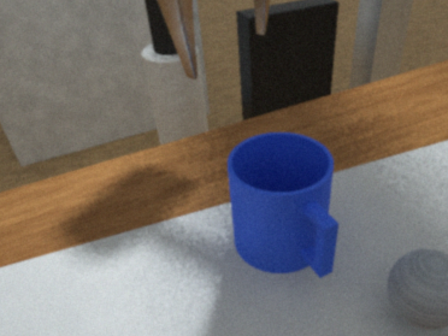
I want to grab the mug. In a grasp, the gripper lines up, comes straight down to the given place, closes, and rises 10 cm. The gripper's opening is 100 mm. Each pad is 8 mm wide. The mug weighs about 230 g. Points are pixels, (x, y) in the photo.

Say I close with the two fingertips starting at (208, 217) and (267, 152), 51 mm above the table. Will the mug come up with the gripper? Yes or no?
No
